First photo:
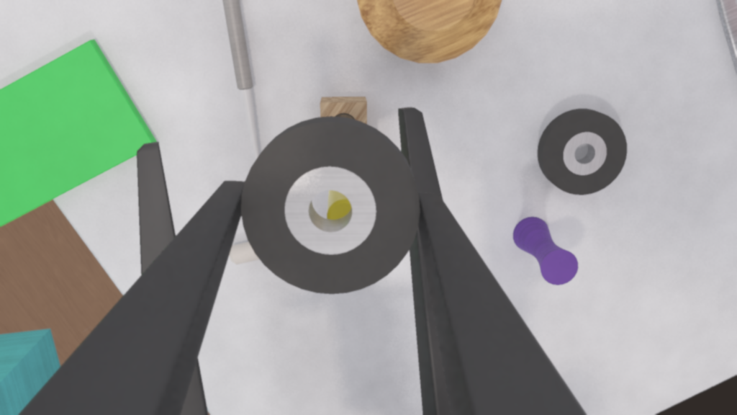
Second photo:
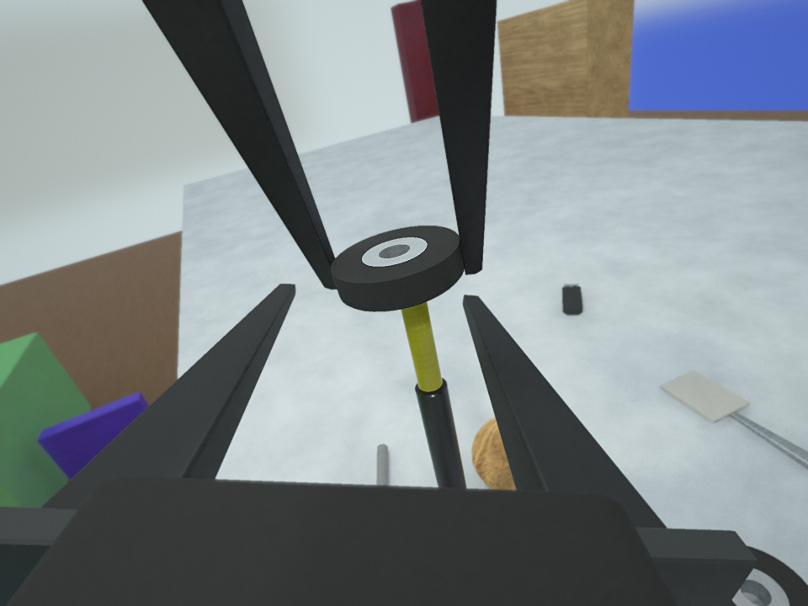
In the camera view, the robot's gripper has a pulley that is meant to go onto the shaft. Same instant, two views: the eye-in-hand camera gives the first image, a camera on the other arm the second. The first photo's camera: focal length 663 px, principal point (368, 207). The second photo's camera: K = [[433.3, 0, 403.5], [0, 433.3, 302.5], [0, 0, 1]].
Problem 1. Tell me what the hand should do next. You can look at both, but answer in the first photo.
Swing the pulley's back end 2.0° to the right, pivoting on its leading end. Shift the pulley 3 mm to the right and 5 mm away from the viewer. Then slide it straight on.
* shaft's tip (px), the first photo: (344, 217)
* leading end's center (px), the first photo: (332, 199)
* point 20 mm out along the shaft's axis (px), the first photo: (344, 242)
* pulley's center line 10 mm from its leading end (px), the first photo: (330, 211)
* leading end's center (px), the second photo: (401, 279)
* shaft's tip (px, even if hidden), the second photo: (409, 286)
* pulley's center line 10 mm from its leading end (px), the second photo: (394, 251)
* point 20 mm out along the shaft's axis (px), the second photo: (397, 229)
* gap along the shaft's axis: 1 mm
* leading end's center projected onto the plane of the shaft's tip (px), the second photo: (402, 281)
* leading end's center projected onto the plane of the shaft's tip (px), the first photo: (332, 199)
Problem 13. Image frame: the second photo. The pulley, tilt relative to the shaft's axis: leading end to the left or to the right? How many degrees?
2.0° right
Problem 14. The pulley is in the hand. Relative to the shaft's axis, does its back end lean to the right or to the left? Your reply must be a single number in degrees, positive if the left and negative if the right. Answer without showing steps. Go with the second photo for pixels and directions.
2.0
